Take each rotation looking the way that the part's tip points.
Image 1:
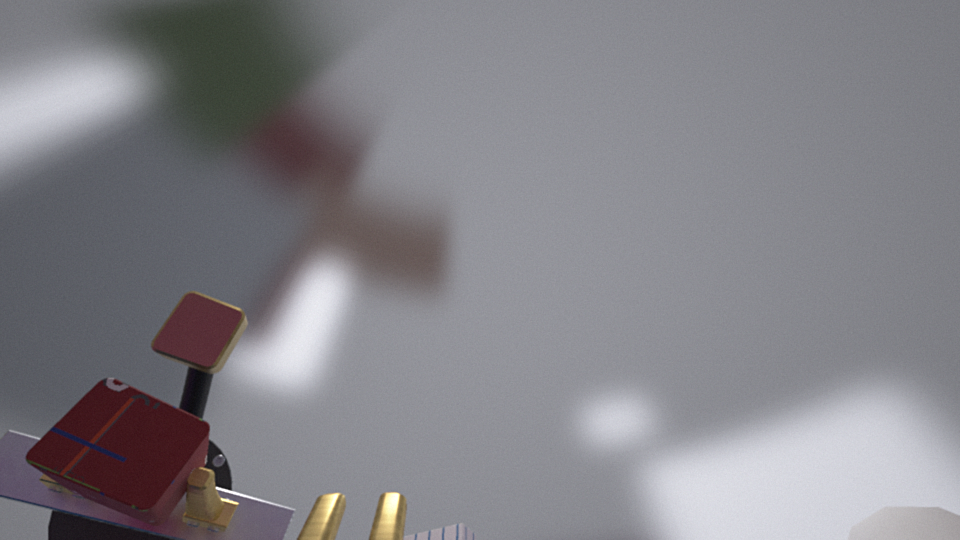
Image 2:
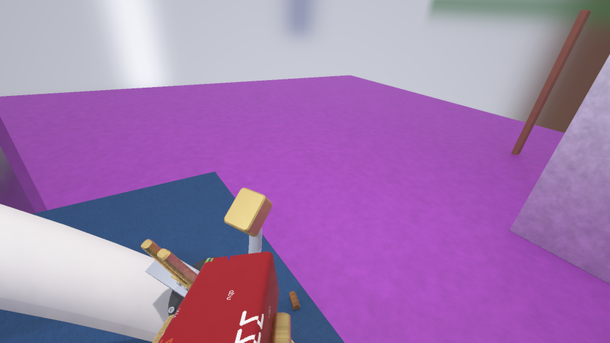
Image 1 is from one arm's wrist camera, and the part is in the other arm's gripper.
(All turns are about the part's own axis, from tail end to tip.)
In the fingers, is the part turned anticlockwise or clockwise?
Anticlockwise
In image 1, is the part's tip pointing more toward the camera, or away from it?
Toward
